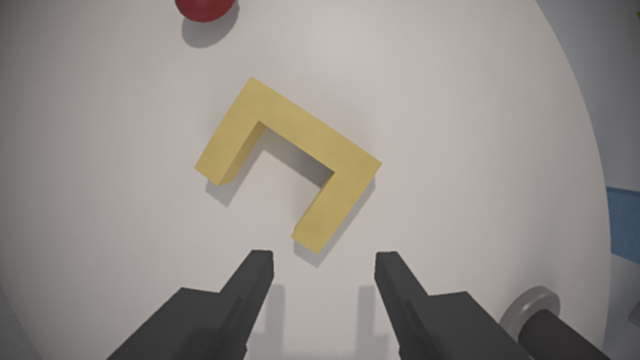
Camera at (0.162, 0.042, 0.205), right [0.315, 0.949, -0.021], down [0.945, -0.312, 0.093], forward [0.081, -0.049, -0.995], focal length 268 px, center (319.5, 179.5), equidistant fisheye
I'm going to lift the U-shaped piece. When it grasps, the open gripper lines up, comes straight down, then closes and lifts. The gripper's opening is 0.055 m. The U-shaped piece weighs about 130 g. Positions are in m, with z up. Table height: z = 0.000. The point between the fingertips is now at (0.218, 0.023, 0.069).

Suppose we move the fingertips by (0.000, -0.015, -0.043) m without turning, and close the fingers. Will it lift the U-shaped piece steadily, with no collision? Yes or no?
No

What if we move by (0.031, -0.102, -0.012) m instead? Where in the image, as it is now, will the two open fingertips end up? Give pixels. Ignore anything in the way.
(170, 321) and (237, 334)

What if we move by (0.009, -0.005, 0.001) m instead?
(271, 281) and (369, 283)
